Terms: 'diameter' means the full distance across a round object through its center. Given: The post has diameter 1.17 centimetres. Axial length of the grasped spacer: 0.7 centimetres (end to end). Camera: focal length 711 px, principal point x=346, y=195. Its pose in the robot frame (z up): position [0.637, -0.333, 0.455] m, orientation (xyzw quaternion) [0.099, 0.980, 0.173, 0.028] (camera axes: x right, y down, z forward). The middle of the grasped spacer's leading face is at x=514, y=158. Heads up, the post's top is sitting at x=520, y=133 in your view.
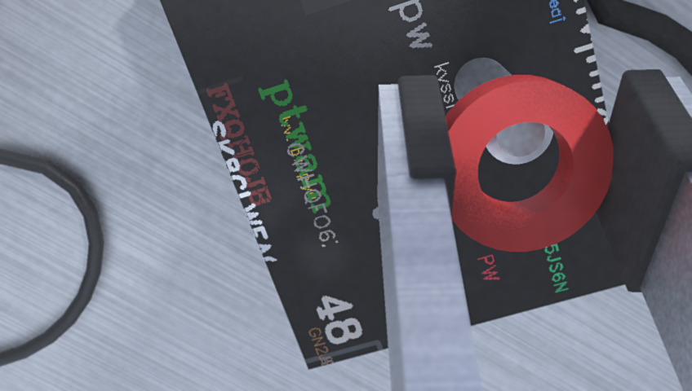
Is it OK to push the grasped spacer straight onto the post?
No. Tilt the grasped spacer's back end 4° to the left and 2° toward the bottom of the picture, pivoting on its leading end. Shift the grasped spacer 3.9 mm toward the top of the picture. Then slide it straight on.

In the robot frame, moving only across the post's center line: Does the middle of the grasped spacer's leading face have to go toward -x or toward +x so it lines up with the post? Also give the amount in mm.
1.7 mm -x

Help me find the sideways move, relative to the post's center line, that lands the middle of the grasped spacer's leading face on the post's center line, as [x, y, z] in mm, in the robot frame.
[-1.7, -3.6, 0.0]

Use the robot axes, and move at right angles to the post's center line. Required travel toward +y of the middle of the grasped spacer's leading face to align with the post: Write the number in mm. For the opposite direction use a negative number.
-3.6

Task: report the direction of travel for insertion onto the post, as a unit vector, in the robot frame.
[0.00, 0.00, -1.00]

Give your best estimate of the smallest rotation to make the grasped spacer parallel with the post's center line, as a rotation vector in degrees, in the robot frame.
[-2, 4, 0]
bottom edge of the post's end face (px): x=518, y=156
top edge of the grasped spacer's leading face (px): x=520, y=74
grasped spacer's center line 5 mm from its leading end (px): x=522, y=166
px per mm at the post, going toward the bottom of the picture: 5.9
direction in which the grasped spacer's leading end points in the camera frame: [-0.04, -0.31, 0.95]
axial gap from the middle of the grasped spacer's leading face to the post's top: 1.1 mm
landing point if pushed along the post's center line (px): x=512, y=156
